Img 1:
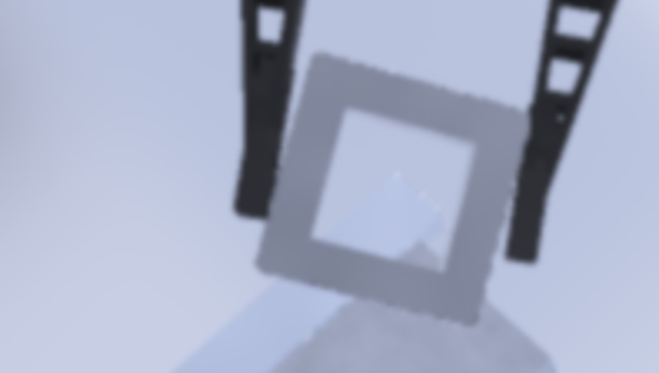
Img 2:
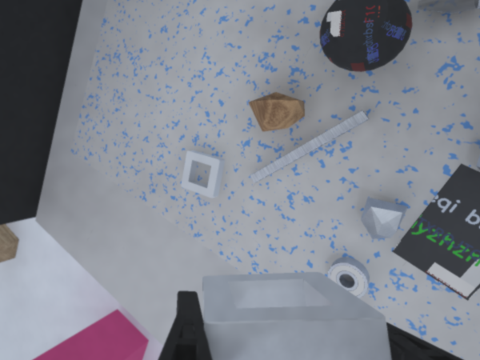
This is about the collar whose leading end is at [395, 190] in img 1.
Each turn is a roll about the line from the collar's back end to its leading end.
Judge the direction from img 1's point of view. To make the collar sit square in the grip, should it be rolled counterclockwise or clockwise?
Counterclockwise

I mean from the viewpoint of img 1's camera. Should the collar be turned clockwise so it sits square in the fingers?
No

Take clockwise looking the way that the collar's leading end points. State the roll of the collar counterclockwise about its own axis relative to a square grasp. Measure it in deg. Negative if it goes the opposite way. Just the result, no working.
6
